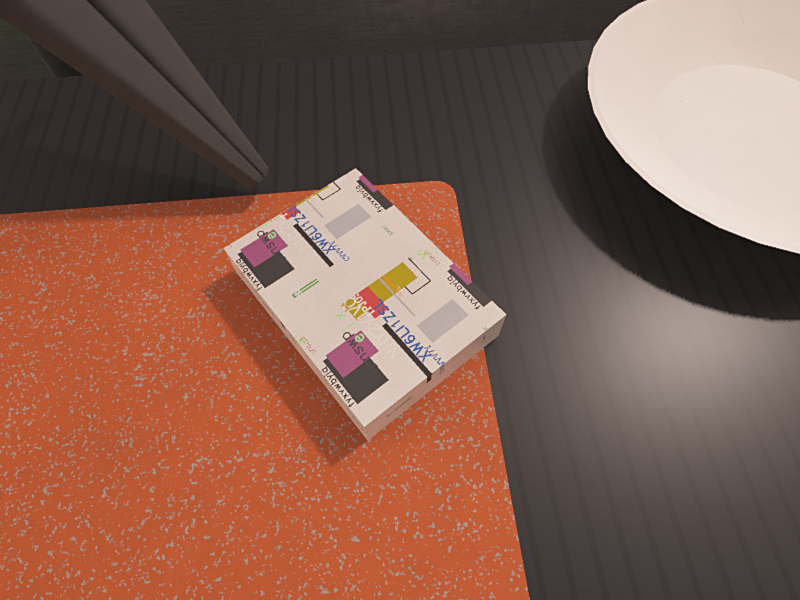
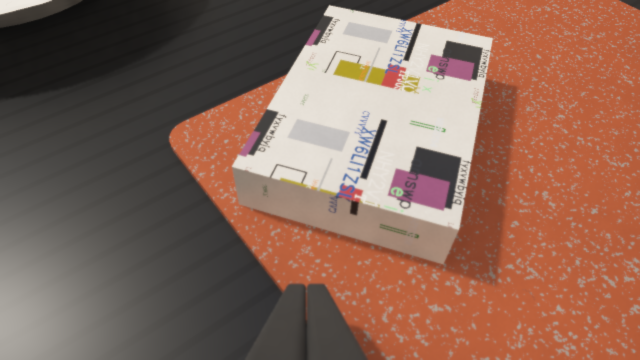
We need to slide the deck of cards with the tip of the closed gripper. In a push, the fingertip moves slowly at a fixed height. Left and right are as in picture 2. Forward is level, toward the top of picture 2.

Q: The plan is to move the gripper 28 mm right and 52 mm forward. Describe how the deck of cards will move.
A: It slides, and turns counterclockwise by about 10° (seen from above).

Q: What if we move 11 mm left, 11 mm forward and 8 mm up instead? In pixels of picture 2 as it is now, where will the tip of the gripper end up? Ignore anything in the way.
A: (265, 250)

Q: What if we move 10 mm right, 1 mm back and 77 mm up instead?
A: (378, 70)
